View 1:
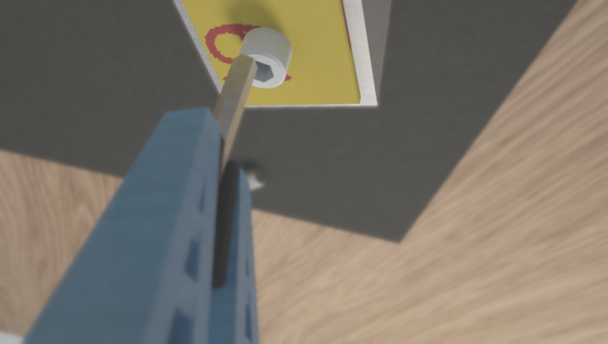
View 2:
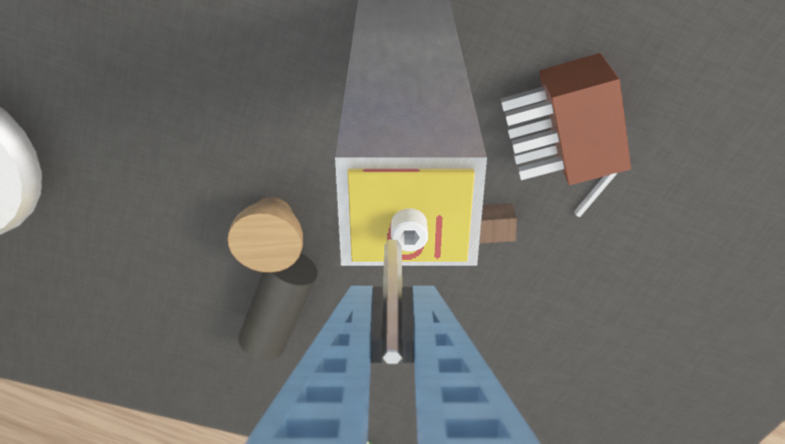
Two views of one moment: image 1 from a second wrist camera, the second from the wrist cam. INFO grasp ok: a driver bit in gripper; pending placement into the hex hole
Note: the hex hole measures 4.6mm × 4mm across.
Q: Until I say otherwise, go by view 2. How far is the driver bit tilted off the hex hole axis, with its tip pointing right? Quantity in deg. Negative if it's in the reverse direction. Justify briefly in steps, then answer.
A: Tip at [392, 245]
30 mm back along its center line: [392, 348]
If it were straight, that would be at [392, 347]
The difference has a component of 0.5 px left
At about 5.72 px/mm, that's 0.5 / 5.72 = 0.1 mm
Its rear end leans asin(0.1 / 30) = 0° that way
So: 0
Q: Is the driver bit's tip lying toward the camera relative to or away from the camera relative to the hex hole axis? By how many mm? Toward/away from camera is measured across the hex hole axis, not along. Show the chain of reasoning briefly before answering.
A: View 2: tip at [392, 245], hex hole at [409, 237]
View 1: tip at [245, 62], hex hole at [259, 71]
Let g be the gap along the axis, d the offset away from view 2's camera, and s the offset to the right in view 2
s ≈ -3.6 mm
In view 2 it looks 1.4 mm out along the axis: 0.59 g + 0.81 d + 0.02 s = 1.4
In view 1 it looks -2.3 mm across the axis (right is positive): -0.86 d + 0.51 s = -2.3
Solving: g = 1.8 mm, d = 0.5 mm
So: away, 0.5 mm
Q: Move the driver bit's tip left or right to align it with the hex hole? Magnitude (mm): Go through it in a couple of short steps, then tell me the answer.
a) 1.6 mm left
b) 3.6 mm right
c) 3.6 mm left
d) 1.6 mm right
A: Tip at [392, 245], hex hole at [409, 237]
Gap along the axis ≈ 1.7 mm
Pushed straight in, it lands at [392, 240]
Its miss has a component of 16.7 px left
Scale that way ≈ 4.68 px/mm
Offset = 16.7 / 4.68 = 3.6 mm
So: b
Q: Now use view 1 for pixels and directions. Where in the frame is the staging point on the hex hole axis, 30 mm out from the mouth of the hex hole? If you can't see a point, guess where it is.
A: [202, 250]
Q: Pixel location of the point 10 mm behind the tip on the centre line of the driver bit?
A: [227, 114]
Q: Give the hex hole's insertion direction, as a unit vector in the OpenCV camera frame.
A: [0.18, -0.82, 0.55]
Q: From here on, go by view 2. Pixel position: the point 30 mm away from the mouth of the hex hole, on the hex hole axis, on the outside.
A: [413, 338]
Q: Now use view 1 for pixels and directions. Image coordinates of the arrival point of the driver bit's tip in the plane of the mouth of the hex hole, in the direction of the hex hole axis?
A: [248, 54]
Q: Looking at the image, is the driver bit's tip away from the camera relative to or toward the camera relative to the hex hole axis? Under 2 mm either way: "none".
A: toward
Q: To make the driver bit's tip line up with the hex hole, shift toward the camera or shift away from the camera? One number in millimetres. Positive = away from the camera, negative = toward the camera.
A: +2.7
